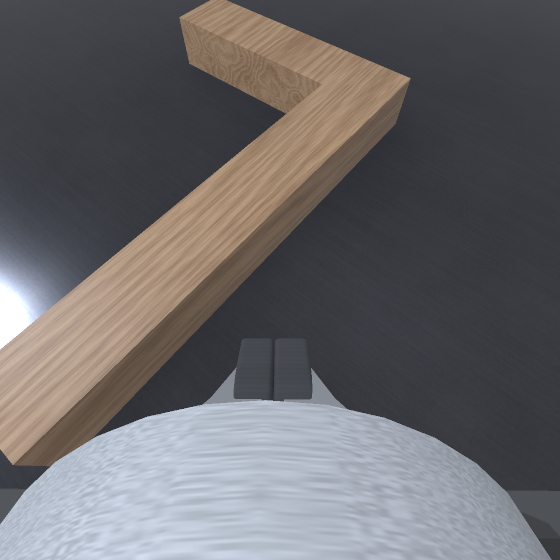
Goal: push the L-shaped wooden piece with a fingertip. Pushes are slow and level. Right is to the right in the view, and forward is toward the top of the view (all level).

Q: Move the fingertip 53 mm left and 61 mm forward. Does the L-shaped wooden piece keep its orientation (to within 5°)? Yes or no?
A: No
